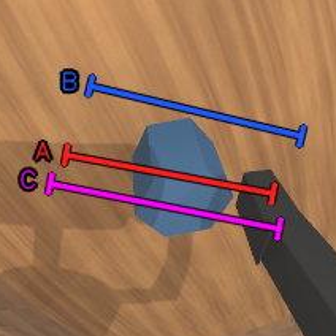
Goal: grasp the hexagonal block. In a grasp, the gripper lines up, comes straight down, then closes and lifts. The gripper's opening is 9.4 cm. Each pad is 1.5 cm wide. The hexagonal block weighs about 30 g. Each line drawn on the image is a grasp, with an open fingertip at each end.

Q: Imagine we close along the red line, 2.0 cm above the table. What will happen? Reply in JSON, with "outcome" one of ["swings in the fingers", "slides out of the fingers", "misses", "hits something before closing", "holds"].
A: {"outcome": "holds"}
